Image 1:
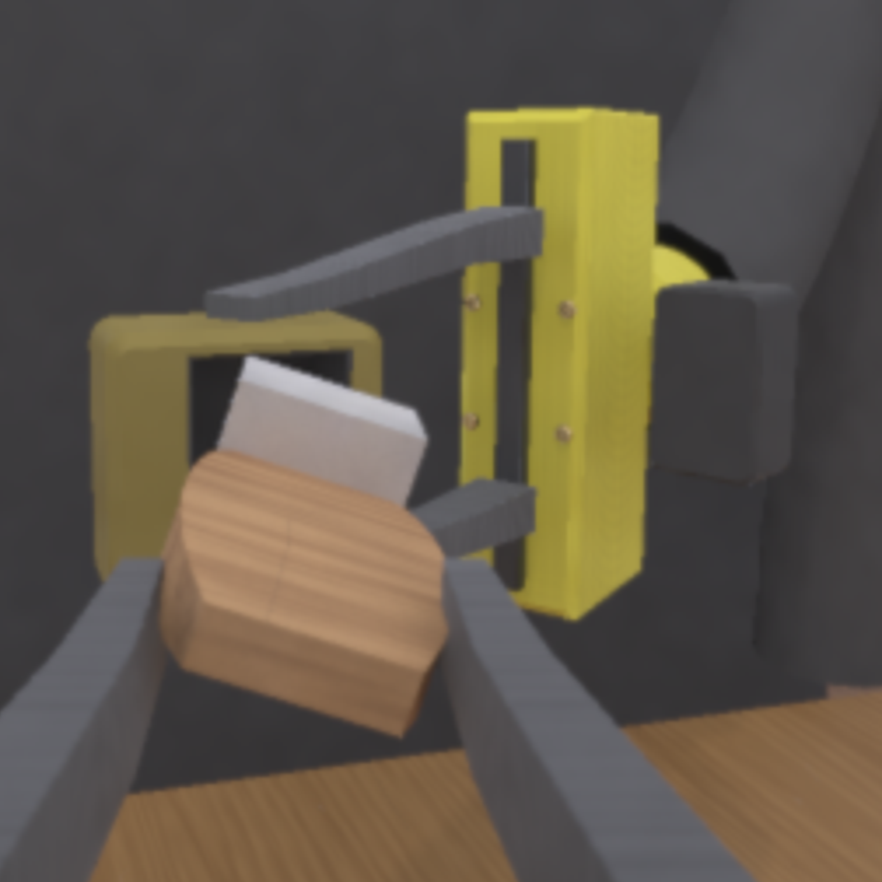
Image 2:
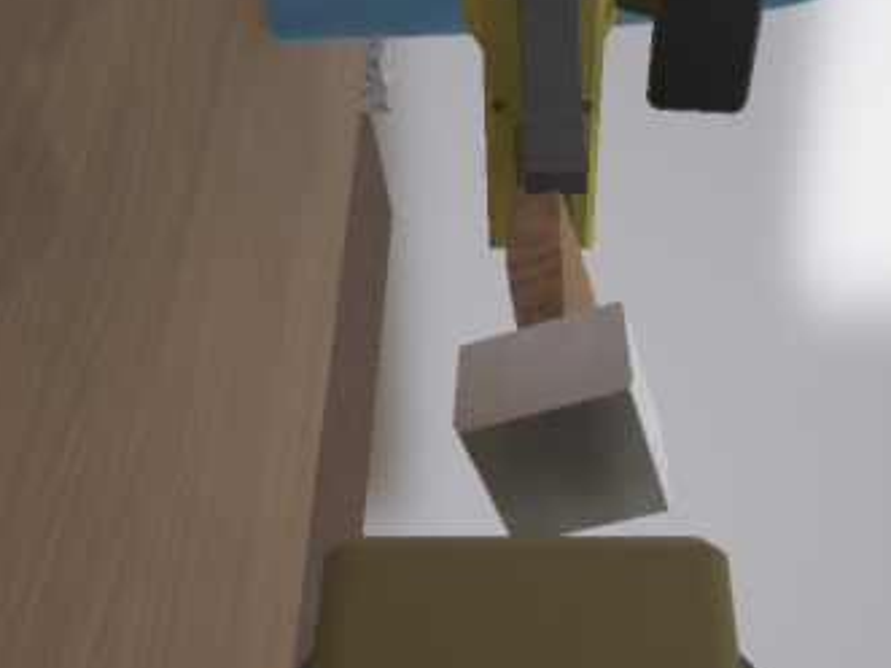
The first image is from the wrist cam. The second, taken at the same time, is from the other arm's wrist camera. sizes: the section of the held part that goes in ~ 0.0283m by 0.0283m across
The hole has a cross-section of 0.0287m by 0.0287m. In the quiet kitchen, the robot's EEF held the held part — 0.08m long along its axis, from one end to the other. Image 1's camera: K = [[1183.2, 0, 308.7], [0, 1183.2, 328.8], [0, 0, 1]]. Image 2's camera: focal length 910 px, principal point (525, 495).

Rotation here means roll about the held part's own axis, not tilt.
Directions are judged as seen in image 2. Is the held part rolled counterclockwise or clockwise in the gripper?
counterclockwise
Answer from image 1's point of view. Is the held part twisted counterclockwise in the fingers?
no
